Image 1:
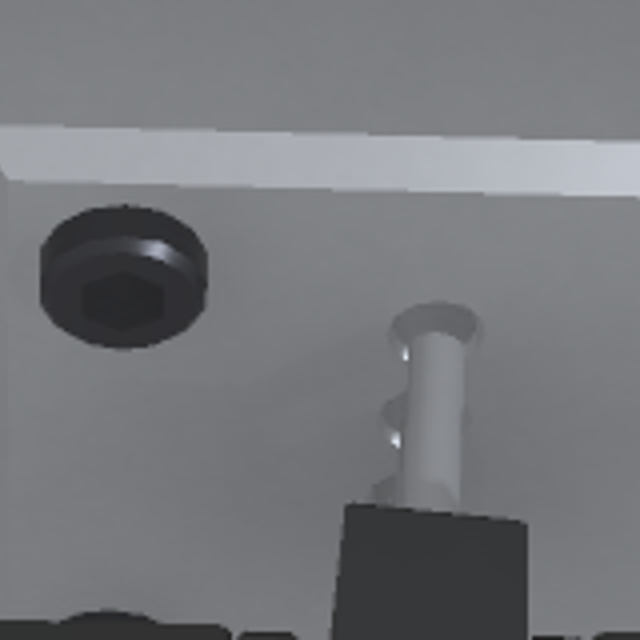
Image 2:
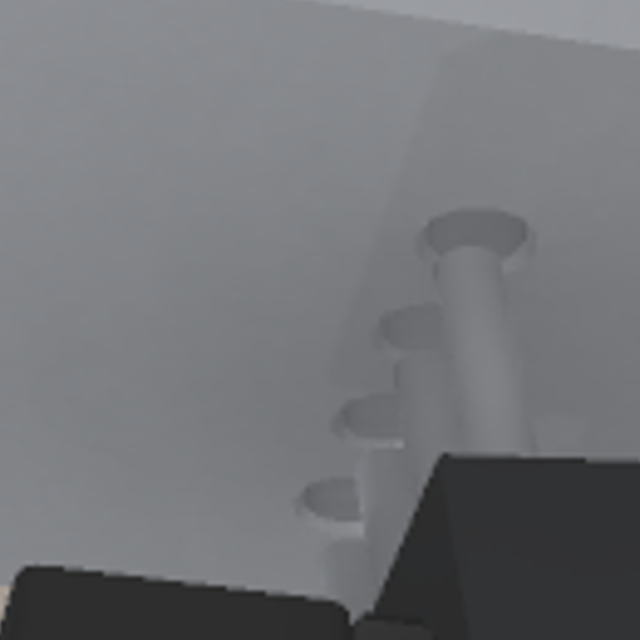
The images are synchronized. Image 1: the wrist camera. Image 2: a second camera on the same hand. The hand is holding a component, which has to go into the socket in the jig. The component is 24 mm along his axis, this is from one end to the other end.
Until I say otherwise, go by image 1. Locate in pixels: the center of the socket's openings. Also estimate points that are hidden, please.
[417, 460]
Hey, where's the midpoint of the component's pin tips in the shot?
[419, 465]
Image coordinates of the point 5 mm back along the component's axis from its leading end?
[414, 583]
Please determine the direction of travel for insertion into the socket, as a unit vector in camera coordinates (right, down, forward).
[0.01, -0.61, 0.79]
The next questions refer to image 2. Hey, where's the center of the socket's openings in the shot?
[409, 381]
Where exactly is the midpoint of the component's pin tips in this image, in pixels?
[404, 417]
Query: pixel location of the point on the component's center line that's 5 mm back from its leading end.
[429, 561]
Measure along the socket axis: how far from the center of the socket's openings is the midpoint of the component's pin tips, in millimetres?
1 mm
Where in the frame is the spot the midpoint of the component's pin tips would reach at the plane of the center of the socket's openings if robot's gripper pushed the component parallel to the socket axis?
[404, 395]
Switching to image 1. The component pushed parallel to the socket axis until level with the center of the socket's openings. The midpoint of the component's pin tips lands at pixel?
[418, 447]
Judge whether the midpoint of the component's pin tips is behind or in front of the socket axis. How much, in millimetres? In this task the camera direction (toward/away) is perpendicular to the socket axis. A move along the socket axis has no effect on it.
In front, 1 mm
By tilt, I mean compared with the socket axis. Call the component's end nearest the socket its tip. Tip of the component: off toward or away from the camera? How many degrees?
Toward, 3°
